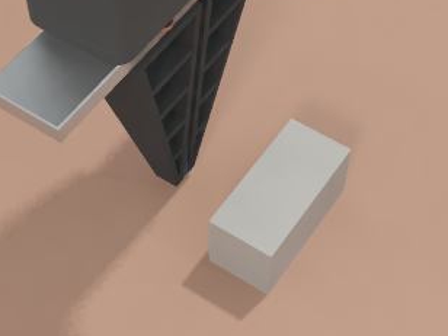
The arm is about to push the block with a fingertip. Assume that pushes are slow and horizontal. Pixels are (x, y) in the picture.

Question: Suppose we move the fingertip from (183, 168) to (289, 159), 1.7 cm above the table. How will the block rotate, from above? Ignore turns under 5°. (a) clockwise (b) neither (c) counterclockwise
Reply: a
